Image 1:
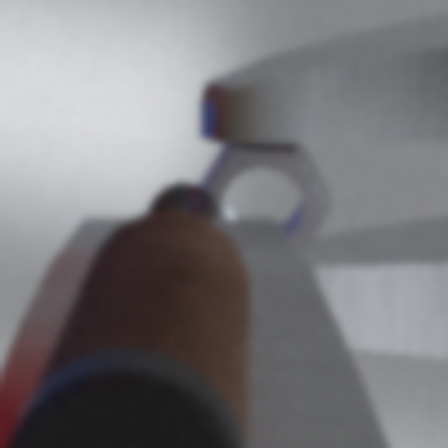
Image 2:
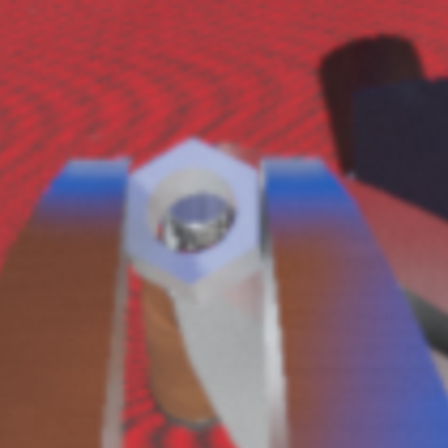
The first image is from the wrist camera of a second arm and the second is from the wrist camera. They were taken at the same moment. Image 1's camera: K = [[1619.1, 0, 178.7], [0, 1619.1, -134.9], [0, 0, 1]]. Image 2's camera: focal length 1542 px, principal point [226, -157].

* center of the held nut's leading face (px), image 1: [262, 208]
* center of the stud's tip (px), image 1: [184, 219]
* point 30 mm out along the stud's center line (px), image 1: [195, 168]
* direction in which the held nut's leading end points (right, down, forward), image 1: [-0.05, 0.11, -0.99]
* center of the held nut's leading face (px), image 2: [200, 234]
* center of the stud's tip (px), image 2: [196, 192]
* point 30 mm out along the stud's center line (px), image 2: [196, 70]
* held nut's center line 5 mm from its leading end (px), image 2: [193, 216]
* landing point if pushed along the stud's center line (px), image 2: [199, 264]
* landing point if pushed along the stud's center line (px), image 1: [262, 226]
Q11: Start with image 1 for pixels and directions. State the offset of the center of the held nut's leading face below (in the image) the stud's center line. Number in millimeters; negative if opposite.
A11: 1
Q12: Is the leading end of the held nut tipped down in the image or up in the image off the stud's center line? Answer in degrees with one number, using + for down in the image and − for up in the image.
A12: 7.2
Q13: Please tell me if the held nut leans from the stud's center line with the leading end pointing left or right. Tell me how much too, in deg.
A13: left, 0.1 deg
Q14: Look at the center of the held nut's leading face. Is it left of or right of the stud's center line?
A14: right
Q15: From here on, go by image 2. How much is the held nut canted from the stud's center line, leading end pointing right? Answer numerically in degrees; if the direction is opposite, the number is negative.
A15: 7.2
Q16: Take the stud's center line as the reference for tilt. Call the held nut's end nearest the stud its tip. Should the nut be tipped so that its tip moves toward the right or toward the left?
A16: Its tip should move toward the left.
